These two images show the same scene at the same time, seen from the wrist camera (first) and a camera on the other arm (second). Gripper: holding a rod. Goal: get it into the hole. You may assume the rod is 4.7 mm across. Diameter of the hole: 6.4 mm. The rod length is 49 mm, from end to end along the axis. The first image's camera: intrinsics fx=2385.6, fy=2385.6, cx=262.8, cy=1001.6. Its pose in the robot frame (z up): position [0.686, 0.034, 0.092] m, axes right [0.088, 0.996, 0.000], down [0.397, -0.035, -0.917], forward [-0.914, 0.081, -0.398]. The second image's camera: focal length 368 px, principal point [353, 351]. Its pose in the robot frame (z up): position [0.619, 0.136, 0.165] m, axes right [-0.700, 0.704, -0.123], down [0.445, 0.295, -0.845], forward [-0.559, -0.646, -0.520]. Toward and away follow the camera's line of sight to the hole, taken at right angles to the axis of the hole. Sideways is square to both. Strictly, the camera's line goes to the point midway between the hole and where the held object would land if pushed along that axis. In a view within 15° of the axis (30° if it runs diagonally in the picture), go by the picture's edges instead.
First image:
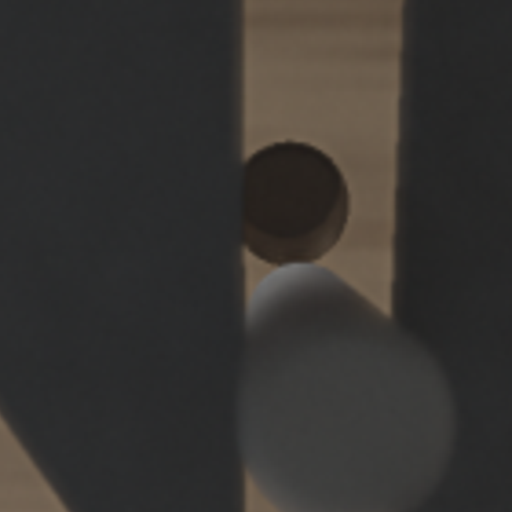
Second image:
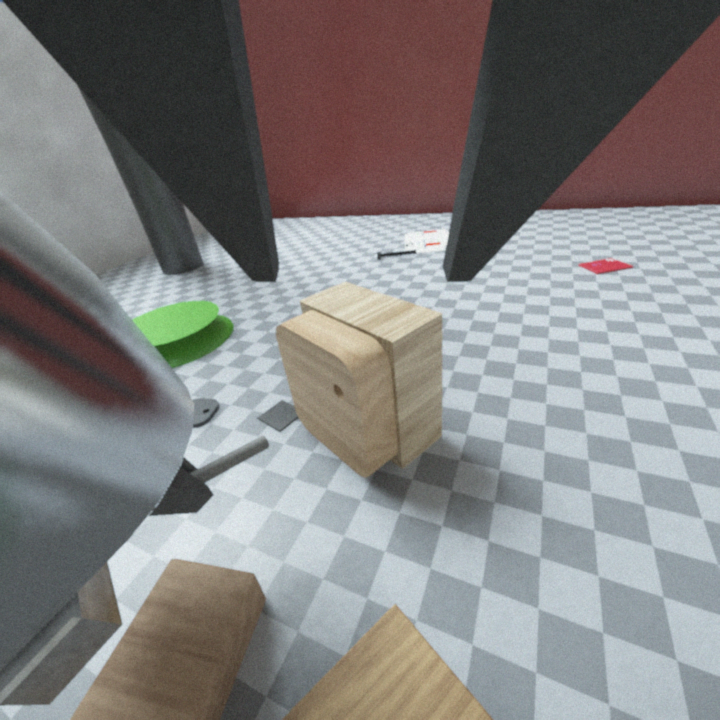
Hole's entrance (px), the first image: [289, 204]
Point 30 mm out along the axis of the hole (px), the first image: [297, 270]
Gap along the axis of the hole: 32 mm
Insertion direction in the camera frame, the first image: [0.00, -0.40, 0.92]
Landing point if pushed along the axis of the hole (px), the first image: [292, 241]

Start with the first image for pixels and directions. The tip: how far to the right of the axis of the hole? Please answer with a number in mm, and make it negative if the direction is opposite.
0
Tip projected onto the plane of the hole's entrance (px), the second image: [339, 396]
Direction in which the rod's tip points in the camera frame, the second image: [0.76, -0.35, 0.55]
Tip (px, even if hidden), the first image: [302, 322]
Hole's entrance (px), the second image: [338, 391]
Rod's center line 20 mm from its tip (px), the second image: [208, 472]
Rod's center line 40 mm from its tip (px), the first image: [333, 397]
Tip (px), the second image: [266, 441]
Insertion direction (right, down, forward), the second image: [0.76, -0.42, 0.50]

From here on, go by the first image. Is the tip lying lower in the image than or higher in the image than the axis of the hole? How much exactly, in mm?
Lower, 2 mm

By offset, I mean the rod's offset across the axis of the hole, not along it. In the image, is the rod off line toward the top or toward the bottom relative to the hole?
Toward the bottom

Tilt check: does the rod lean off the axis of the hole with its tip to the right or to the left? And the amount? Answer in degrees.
0°

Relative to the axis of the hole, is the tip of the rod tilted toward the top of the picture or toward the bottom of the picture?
Down

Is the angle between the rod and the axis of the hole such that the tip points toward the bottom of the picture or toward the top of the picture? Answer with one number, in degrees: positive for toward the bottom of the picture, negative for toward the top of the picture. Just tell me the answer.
5

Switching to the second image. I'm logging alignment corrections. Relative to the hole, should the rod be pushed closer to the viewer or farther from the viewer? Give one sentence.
It should be pushed closer to the viewer.

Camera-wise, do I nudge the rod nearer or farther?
nearer
